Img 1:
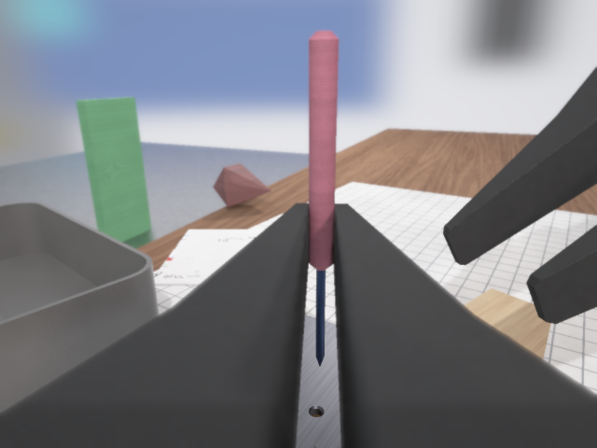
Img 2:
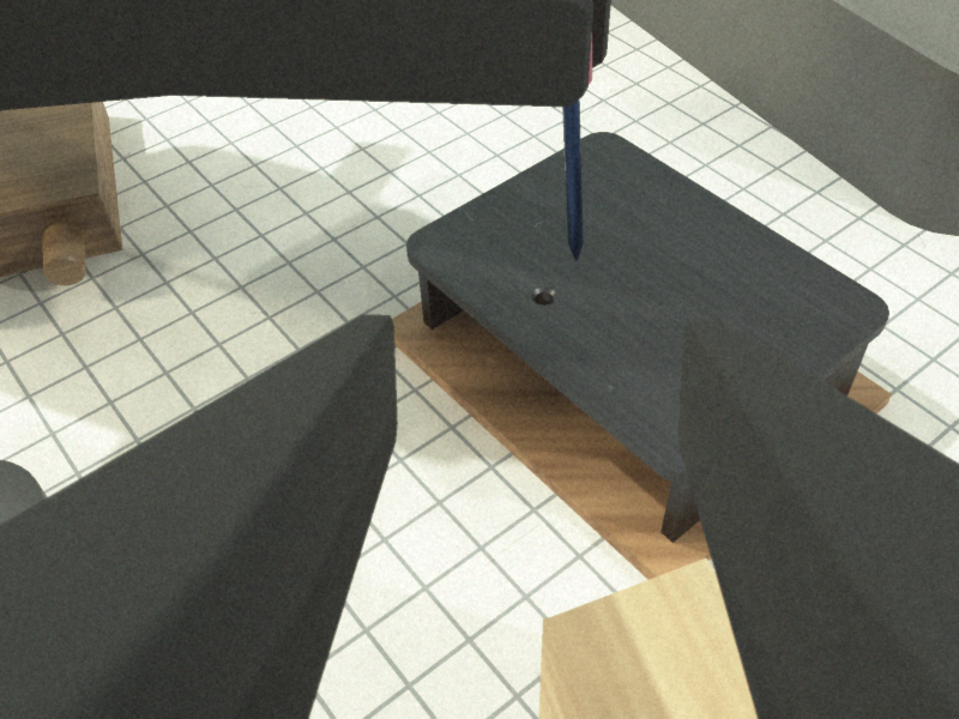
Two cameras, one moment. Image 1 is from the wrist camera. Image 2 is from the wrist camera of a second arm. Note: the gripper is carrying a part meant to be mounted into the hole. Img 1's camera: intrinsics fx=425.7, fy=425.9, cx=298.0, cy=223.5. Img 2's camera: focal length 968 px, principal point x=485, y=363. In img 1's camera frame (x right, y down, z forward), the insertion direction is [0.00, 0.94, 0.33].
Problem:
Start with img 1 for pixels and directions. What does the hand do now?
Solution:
Swing the part's tail end 4° farther from the camera, pivoting on its tip. Move the part 0.9 mm left and 6.1 mm closer to the camera. Then slide it straight in.

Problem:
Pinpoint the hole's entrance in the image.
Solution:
x=316, y=411

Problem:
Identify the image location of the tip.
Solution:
x=319, y=366

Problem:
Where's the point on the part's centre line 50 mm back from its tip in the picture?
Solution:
x=321, y=216

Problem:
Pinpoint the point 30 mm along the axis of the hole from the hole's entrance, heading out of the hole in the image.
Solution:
x=317, y=326

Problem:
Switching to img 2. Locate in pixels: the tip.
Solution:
x=576, y=260

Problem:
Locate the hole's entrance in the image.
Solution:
x=544, y=296

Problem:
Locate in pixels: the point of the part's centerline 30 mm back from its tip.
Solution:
x=571, y=115

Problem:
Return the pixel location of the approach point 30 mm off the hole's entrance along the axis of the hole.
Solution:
x=547, y=168

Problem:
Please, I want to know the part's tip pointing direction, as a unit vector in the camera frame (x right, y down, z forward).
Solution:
[0.09, 0.68, 0.73]

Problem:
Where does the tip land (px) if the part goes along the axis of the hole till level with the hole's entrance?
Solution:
x=573, y=307

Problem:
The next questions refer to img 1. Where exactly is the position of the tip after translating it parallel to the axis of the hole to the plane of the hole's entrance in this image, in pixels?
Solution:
x=319, y=397

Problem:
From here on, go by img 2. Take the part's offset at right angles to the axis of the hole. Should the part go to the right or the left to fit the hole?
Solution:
It should go to the left.

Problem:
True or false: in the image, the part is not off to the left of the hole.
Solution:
True
